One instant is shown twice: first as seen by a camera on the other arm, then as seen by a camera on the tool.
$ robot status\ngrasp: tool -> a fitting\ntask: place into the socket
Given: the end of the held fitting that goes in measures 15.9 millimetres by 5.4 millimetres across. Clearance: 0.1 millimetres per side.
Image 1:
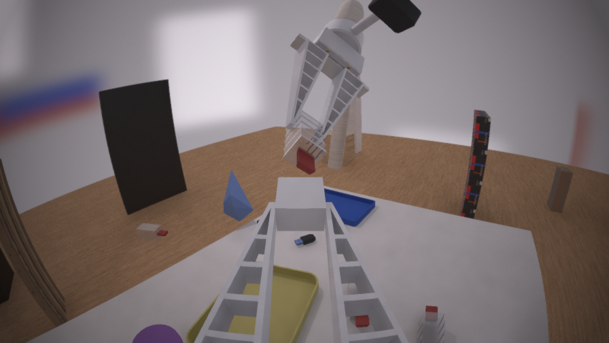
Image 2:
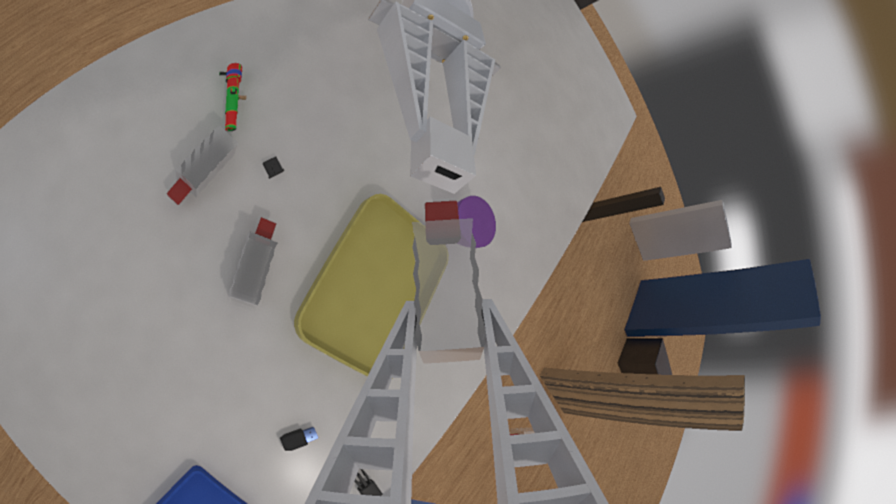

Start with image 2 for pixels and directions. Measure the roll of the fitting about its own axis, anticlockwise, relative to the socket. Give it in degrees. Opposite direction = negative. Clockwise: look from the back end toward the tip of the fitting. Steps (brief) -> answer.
Across its tip, its midline runs from [425, 205] to [456, 203]
Matched to the socket, that would run from [428, 199] to [453, 208]
So it's rolled about 37° anticlockwise
Answer: 37
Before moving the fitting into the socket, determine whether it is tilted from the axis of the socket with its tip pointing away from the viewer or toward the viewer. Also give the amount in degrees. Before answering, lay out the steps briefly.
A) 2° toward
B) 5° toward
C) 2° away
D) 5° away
Tip at [441, 204]
50 mm back along its center line: [447, 300]
If it were straight, that would be at [445, 301]
The difference has a component of 1.1 px toward the viewer
At about 0.79 px/mm, that's 1.1 / 0.79 = 1.4 mm
Its back end leans asin(1.4 / 50) = 2° that way, so its tip points away from the viewer
Answer: C
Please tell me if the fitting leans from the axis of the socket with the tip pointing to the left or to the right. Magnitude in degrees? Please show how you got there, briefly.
Tip at [441, 204]
50 mm back along its center line: [447, 300]
If it were straight, that would be at [445, 301]
The difference has a component of 2.8 px to the right
At about 2.37 px/mm, that's 2.8 / 2.37 = 1.2 mm
Its back end leans asin(1.2 / 50) = 1° that way, so its tip points to the left
Answer: left, 1°
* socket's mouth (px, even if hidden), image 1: [299, 185]
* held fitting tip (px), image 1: [305, 168]
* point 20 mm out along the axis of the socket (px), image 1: [299, 168]
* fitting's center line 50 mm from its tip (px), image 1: [304, 136]
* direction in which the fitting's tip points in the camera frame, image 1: [0.01, 0.61, -0.80]
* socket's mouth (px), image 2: [447, 173]
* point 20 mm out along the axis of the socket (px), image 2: [449, 204]
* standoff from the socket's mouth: 21.1 mm
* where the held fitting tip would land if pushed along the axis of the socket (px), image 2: [439, 171]
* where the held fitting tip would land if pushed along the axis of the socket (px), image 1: [305, 186]
